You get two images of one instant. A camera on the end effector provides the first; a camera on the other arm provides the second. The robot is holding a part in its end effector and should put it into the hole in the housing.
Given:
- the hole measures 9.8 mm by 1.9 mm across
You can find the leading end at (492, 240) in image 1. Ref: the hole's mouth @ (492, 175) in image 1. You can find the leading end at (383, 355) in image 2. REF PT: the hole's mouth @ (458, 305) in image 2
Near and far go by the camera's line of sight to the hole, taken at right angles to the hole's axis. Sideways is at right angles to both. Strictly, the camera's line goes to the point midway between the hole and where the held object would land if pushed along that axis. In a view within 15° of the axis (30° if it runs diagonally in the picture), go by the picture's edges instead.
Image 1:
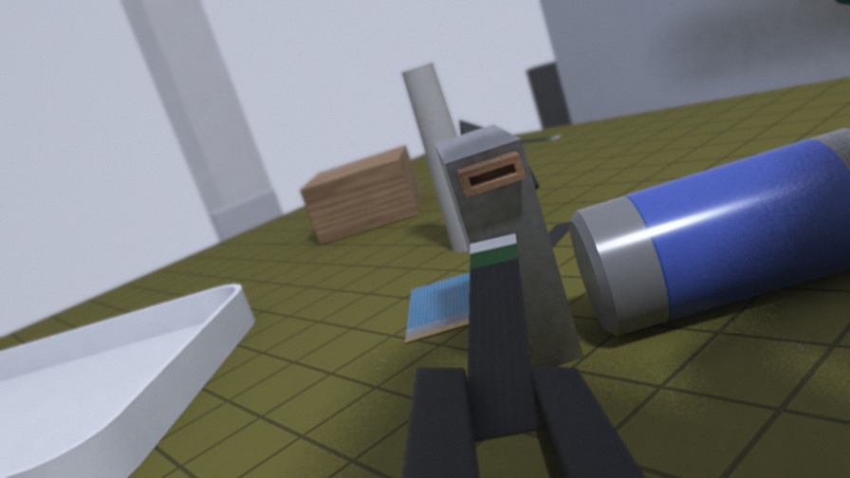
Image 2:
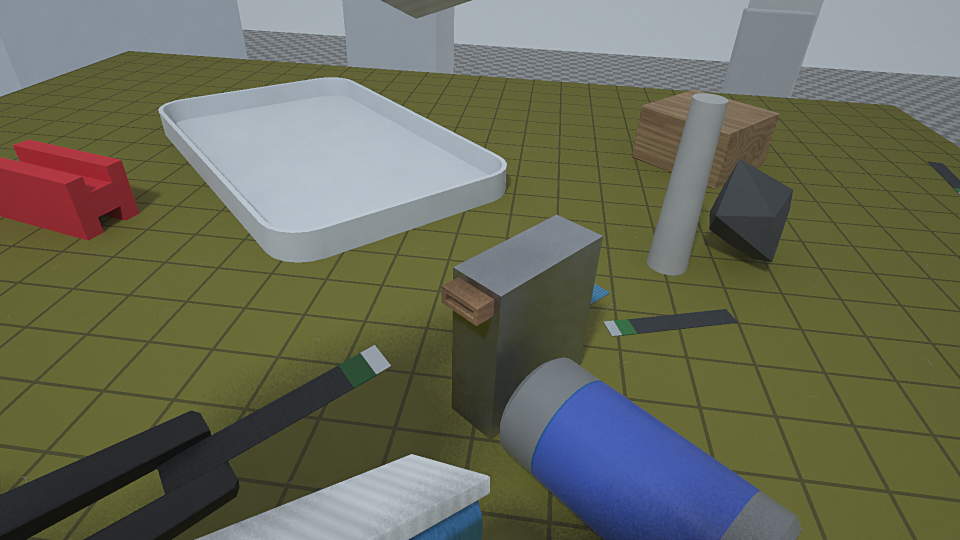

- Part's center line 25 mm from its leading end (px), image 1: (496, 311)
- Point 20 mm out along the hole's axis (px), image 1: (507, 191)
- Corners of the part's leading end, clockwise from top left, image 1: (470, 244), (515, 233), (515, 236), (471, 246)
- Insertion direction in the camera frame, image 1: [-0.04, -0.23, 0.97]
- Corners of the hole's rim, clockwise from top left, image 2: (445, 294), (472, 311), (472, 317), (445, 300)
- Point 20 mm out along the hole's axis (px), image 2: (396, 341)
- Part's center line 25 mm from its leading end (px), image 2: (286, 410)
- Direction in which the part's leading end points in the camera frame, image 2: [0.81, -0.43, 0.40]
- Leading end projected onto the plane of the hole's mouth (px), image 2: (445, 319)
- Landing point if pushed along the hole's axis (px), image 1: (480, 217)
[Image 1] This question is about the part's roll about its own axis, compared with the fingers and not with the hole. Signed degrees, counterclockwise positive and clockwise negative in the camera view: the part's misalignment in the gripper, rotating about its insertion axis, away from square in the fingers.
17°
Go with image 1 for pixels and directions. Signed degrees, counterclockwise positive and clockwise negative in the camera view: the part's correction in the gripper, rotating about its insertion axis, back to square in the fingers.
-17°
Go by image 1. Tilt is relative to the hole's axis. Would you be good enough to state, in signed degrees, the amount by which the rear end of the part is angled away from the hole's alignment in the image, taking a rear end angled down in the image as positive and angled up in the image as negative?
+12°
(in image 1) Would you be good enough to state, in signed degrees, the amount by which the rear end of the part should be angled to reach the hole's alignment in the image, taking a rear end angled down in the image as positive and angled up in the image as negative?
-12°
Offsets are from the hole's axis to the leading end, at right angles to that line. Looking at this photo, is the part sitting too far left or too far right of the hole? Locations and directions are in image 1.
It's sitting too far left.
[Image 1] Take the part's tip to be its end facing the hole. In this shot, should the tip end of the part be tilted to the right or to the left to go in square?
It should be tilted to the left.
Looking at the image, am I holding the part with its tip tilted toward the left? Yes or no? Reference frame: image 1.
No
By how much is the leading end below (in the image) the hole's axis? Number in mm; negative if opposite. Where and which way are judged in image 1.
9
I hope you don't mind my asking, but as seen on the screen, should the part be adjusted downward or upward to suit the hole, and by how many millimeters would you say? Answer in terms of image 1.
Upward, 9 mm
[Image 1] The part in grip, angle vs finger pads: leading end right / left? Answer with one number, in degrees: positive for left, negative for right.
-4
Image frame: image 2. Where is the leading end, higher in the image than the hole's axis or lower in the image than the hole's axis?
Lower
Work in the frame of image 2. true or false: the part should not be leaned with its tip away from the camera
false
